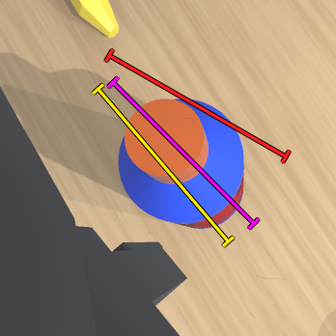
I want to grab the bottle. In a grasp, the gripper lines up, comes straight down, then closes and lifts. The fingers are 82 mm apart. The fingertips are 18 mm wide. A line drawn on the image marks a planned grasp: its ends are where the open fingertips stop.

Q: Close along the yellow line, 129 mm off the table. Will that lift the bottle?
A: Yes
